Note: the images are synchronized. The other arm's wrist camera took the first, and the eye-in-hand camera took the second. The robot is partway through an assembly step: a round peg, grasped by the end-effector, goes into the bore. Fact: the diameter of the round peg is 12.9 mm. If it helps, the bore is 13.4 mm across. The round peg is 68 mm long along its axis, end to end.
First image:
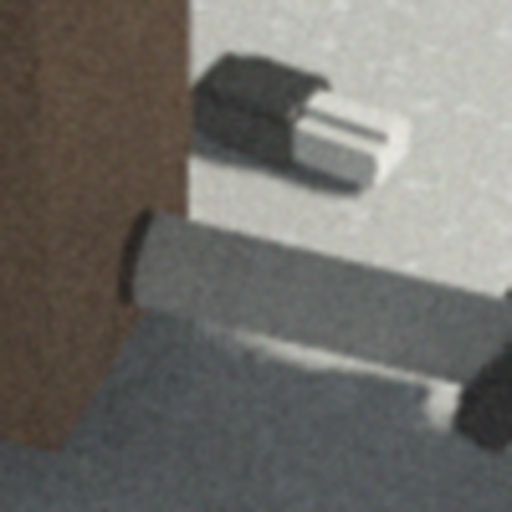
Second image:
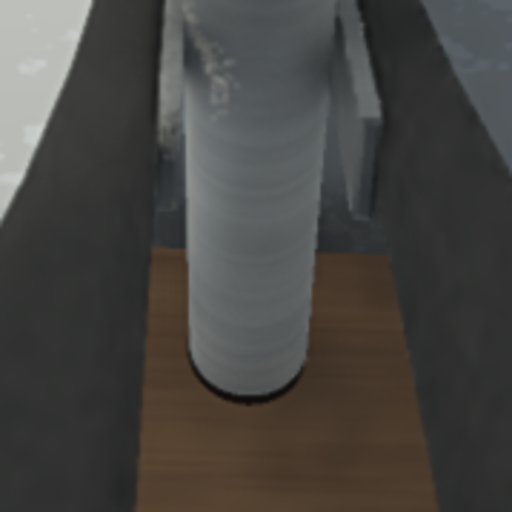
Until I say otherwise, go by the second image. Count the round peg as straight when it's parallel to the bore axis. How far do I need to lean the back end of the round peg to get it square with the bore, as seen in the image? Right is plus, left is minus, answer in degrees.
3°

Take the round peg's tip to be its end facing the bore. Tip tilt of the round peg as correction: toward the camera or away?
As correction, the tip should be tilted 2° away from the camera.
